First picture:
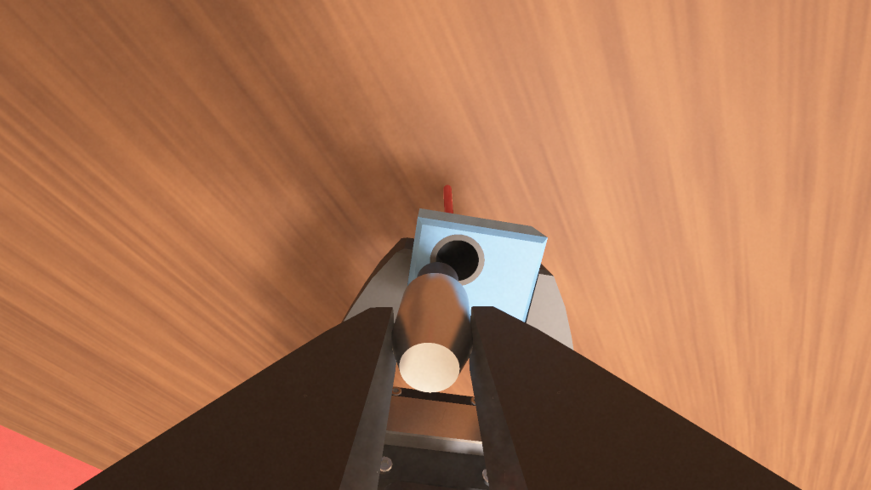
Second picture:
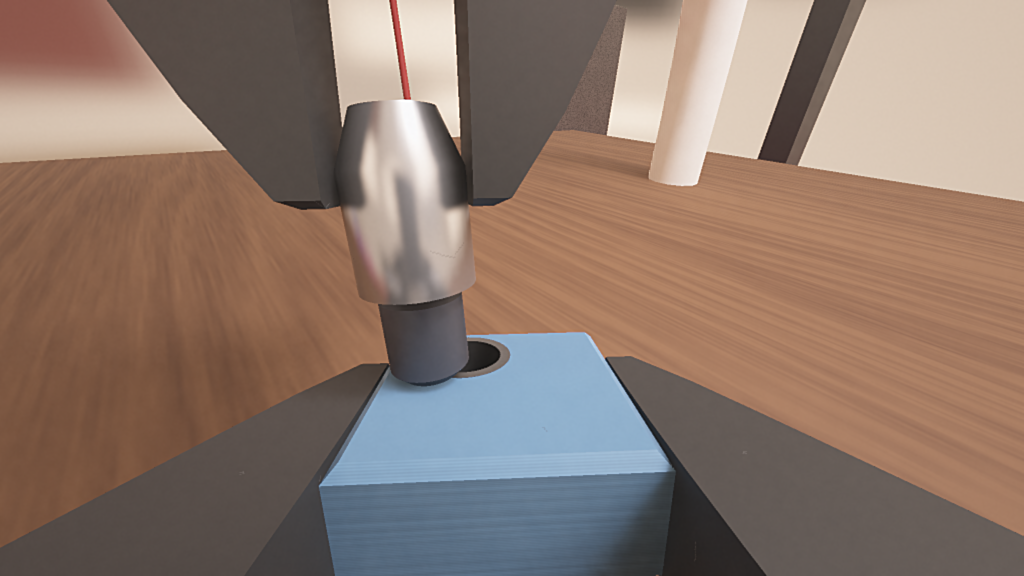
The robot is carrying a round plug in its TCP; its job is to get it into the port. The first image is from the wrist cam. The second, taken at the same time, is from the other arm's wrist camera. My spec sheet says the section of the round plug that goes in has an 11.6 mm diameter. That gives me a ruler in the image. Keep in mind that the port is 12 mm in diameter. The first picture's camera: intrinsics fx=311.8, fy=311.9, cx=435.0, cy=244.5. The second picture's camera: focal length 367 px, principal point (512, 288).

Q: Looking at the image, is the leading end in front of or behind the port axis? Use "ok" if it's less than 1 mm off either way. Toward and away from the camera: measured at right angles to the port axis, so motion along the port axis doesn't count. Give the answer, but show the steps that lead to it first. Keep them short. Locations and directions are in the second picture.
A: The second picture: leading end at (431, 370), port at (465, 355)
The first picture: leading end at (437, 278), port at (457, 260)
Let g be the gap along the axis, d the offset away from the second picture's camera, and s the offset to the right in the second picture
s ≈ -5.4 mm
In the second picture it looks -2.0 mm out along the axis: 0.9 g + 0.43 d + 0.02 s = -2.0
In the first picture it looks 3.6 mm out along the axis: 0.33 g - 0.91 d + 0.25 s = 3.6
Solving: g = 0.4 mm, d = -5.3 mm
=> in front

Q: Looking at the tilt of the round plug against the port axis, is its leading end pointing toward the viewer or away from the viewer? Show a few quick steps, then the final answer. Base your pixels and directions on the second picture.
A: Leading end at (431, 370)
30 mm back along its center line: (401, 163)
If it were straight, that would be at (416, 163)
The difference has a component of 1.1 px toward the viewer
At about 0.77 px/mm, that's 1.1 / 0.77 = 1.4 mm
Its back end leans asin(1.4 / 30) = 3° that way, so its leading end points away from the viewer
=> away
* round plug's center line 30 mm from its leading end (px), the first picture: (431, 345)
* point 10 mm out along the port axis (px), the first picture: (460, 274)
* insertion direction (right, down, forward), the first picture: [-0.01, -0.28, 0.96]
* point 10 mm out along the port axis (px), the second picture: (462, 298)
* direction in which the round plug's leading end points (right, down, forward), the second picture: [0.06, 0.95, 0.32]
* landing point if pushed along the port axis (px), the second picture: (431, 373)
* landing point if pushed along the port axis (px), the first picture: (437, 278)

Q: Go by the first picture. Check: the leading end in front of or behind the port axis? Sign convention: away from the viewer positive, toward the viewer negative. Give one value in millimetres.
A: 4.3

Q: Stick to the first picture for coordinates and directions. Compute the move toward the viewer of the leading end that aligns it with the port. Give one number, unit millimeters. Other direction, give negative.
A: 4.3

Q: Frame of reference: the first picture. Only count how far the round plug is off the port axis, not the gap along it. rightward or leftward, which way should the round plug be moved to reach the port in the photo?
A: rightward
